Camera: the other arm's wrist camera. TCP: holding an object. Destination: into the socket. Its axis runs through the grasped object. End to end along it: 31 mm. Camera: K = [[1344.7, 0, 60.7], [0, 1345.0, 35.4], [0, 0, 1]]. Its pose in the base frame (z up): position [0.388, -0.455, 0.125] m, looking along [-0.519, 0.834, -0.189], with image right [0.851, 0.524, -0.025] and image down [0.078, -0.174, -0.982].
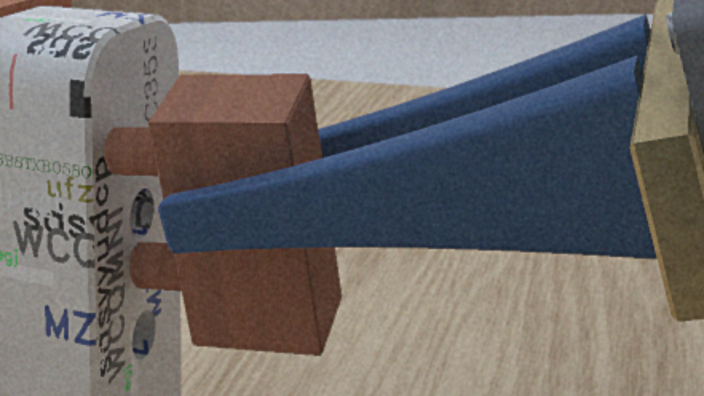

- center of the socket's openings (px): (143, 274)
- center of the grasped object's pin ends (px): (124, 208)
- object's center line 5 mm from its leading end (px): (154, 209)
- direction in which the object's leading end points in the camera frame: [-0.91, 0.02, 0.42]
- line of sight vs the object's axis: 67.6°
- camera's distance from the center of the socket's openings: 22.5 cm
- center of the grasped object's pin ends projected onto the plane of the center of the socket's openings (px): (118, 207)
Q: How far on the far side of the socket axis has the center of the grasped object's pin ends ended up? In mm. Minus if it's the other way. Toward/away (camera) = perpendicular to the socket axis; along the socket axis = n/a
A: -12.3
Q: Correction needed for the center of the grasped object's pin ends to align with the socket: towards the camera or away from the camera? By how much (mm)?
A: 12.3 mm away
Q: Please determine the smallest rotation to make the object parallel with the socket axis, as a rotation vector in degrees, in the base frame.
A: [0, 4, -7]
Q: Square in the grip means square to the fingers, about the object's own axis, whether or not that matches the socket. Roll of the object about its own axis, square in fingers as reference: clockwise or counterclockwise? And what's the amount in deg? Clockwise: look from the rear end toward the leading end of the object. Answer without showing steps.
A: 15.2° counterclockwise
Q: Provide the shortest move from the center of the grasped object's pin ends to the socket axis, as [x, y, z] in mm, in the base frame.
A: [0.0, 7.7, -13.7]
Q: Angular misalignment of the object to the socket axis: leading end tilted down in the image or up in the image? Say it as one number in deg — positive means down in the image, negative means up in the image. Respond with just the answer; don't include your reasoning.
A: 6.8
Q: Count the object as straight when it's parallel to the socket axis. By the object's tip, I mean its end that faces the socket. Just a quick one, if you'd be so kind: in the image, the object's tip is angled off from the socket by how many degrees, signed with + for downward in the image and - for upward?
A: +6.8°
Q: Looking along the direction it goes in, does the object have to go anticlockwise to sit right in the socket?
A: No
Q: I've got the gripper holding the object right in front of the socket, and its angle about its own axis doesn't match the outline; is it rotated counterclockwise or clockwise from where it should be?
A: It's rotated 15.4° counterclockwise from where it should be.
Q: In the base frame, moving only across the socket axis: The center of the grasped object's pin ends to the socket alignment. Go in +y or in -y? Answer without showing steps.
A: +y
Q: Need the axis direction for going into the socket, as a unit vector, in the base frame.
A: [-1.00, 0.00, 0.00]
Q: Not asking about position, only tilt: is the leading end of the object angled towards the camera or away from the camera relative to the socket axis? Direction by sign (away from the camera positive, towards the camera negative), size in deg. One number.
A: -5.0
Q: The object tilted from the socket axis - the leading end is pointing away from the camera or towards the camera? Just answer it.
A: towards
